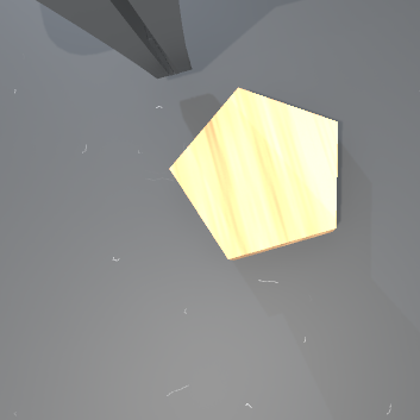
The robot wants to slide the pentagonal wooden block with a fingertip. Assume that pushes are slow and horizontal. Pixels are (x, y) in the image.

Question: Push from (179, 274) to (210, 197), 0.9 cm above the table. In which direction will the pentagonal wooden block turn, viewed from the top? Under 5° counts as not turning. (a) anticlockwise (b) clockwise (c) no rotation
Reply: b
